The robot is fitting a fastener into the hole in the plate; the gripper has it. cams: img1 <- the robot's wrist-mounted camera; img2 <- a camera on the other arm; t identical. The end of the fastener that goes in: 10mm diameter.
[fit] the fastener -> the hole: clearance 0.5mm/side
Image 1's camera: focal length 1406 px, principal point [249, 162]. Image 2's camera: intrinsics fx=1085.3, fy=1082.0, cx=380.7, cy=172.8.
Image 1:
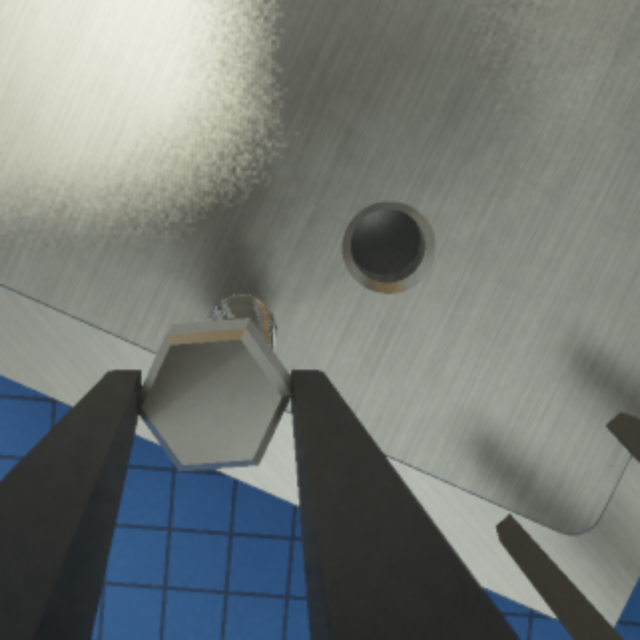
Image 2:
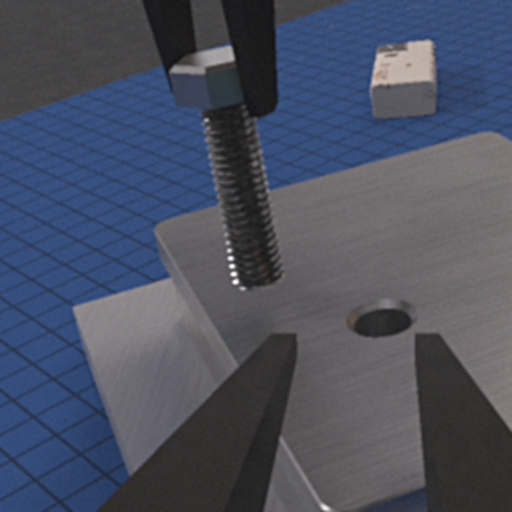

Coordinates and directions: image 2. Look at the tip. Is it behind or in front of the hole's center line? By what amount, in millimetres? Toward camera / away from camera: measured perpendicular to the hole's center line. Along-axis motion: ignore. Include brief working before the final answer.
Tip at [259, 280], hole at [382, 317]
Gap along the axis ≈ 6.8 mm
Pushed straight in, it lands at [265, 311]
Its miss has a component of 24.9 px away from the viewer
Scale that way ≈ 2.66 px/mm
Offset = 24.9 / 2.66 = 9.4 mm
Final answer: 9.4 mm behind

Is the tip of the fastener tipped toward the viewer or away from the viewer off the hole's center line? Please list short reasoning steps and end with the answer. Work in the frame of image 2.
Tip at [259, 280]
30 mm back along its center line: [231, 132]
If it were straight, that would be at [233, 136]
The difference has a component of 4.9 px away from the viewer
At about 1.93 px/mm, that's 4.9 / 1.93 = 2.5 mm
Its tail end leans asin(2.5 / 30) = 5° that way, so its tip points toward the viewer
Final answer: Toward

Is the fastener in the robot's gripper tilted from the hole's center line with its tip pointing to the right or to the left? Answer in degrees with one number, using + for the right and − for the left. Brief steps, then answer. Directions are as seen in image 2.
Tip at [259, 280]
30 mm back along its center line: [231, 132]
If it were straight, that would be at [233, 136]
The difference has a component of 2.3 px to the left
At about 5.54 px/mm, that's 2.3 / 5.54 = 0.4 mm
Its tail end leans asin(0.4 / 30) = 1° that way, so its tip points to the right
Final answer: 1
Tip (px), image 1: [242, 327]
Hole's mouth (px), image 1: [389, 247]
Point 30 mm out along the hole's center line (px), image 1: [412, 289]
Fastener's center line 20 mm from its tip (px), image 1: [230, 356]
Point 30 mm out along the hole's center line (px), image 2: [363, 172]
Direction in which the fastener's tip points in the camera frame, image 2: [0.14, 0.94, 0.32]
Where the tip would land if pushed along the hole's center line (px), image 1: [242, 316]

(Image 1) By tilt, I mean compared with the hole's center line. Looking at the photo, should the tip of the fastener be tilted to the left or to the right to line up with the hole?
To the left.

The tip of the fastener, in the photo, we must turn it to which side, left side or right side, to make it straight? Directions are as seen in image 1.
left
